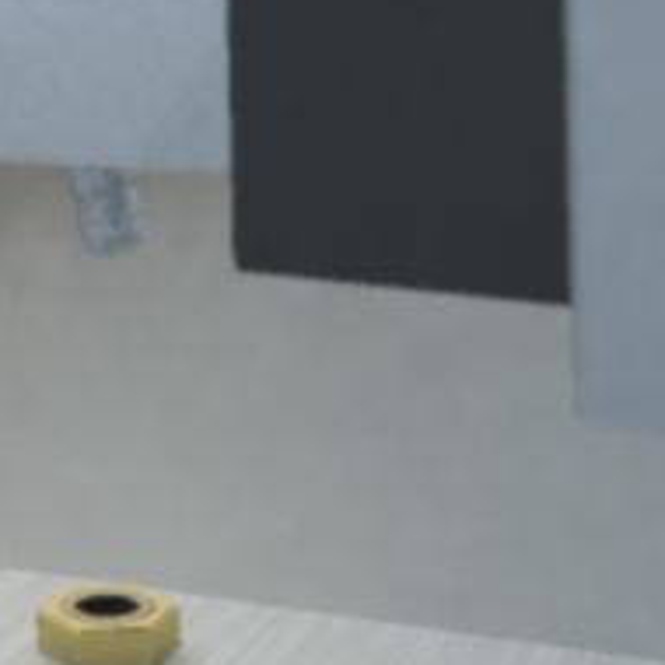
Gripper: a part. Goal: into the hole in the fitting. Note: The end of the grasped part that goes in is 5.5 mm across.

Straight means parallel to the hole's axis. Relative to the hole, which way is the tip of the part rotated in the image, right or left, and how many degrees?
Right, 9 degrees
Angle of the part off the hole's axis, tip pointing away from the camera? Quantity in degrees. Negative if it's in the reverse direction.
7
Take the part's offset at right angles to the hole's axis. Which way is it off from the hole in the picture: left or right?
Right
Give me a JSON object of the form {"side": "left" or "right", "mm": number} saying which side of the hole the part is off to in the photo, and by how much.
{"side": "right", "mm": 2}
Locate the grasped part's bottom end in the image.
(115, 250)
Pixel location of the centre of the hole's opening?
(107, 606)
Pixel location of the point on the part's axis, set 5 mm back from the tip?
(103, 196)
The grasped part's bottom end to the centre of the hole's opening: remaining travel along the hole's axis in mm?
32 mm
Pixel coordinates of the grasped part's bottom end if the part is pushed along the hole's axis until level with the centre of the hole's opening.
(133, 605)
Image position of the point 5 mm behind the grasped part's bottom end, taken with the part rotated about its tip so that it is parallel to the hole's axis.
(112, 193)
